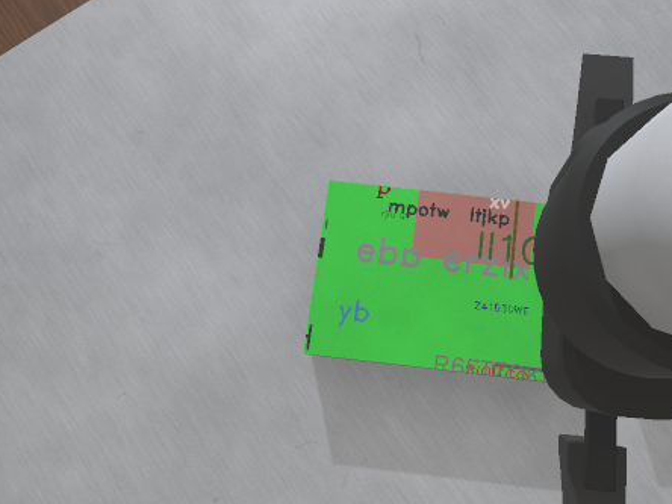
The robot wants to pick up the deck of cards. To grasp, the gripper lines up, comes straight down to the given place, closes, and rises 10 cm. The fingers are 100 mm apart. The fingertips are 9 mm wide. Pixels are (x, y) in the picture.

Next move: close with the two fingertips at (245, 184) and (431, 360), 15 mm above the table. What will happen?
A finger hits the deck of cards on the way in.
